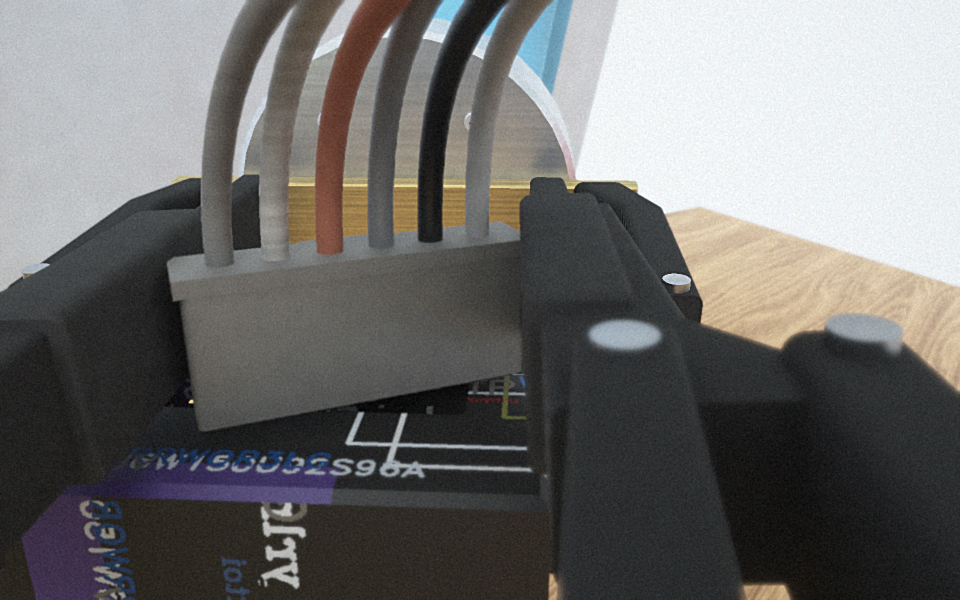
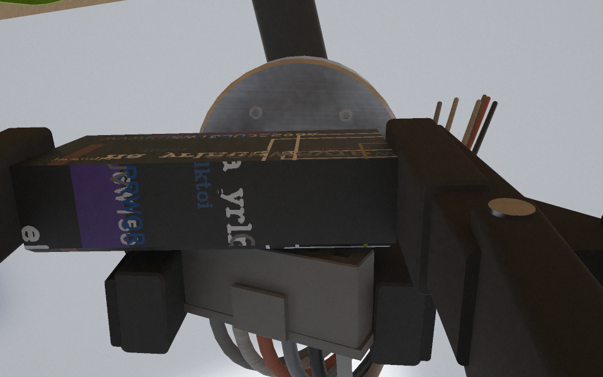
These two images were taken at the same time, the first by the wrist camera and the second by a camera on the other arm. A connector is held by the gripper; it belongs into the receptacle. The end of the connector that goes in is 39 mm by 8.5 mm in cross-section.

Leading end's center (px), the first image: [364, 387]
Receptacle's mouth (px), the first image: [309, 393]
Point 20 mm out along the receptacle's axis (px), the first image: [296, 237]
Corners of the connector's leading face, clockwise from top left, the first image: [192, 401], [495, 349], [523, 373], [199, 434]
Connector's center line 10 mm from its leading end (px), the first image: [359, 310]
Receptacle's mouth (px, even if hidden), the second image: [232, 234]
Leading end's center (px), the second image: [270, 240]
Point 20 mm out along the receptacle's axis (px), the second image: [238, 328]
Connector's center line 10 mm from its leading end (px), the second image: [272, 287]
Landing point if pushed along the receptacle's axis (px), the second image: [270, 232]
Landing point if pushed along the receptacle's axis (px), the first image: [364, 398]
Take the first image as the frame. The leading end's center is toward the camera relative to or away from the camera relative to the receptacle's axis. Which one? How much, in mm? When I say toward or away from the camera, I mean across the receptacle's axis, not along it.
Toward, 2.6 mm
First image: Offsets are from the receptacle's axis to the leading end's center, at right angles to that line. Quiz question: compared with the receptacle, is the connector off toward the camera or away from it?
Toward it
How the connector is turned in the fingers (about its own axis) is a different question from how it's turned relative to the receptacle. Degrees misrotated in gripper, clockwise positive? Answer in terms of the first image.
-25°
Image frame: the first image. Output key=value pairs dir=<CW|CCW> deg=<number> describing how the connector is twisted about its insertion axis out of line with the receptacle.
dir=CCW deg=27
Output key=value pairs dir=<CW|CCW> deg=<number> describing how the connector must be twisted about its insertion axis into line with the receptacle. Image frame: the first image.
dir=CW deg=27
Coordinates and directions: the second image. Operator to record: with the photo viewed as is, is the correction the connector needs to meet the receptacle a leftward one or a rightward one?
Leftward
